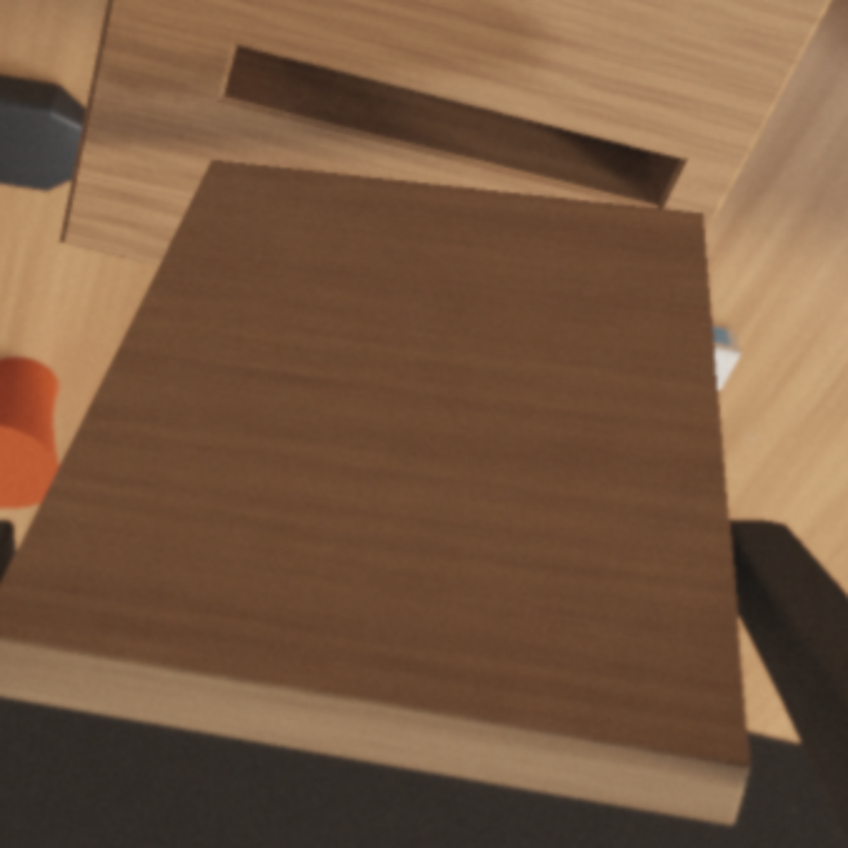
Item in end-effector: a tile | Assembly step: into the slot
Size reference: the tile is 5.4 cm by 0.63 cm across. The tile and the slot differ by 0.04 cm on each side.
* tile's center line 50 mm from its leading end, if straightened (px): x=466, y=547
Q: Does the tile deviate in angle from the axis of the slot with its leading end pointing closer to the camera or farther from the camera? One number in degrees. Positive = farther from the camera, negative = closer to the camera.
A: +4
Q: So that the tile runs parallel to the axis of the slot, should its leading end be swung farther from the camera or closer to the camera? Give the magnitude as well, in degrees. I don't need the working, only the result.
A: closer, 4°
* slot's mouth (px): x=452, y=130
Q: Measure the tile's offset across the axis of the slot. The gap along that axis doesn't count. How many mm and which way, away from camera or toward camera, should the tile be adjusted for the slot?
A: 1.0 mm toward the camera.
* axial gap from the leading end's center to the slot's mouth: 15.1 mm
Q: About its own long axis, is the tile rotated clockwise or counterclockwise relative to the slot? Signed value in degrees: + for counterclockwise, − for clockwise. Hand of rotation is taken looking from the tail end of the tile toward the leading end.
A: +14
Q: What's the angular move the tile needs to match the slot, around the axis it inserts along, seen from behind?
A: 14 degrees clockwise
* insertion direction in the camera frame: [0.07, -0.59, 0.81]
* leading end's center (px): x=448, y=209
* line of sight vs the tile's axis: 31°
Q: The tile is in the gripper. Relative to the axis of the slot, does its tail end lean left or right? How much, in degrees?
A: left, 7°
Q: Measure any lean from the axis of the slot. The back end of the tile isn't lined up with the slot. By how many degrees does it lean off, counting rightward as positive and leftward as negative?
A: -7°
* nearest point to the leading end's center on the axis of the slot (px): x=457, y=200
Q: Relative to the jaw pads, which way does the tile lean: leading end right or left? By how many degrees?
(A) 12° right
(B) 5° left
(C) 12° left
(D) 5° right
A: A
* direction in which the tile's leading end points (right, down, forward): [0.20, -0.53, 0.82]
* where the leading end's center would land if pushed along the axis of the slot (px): x=445, y=138
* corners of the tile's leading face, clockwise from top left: x=212, y=158, x=703, y=212, x=693, y=261, x=213, y=206
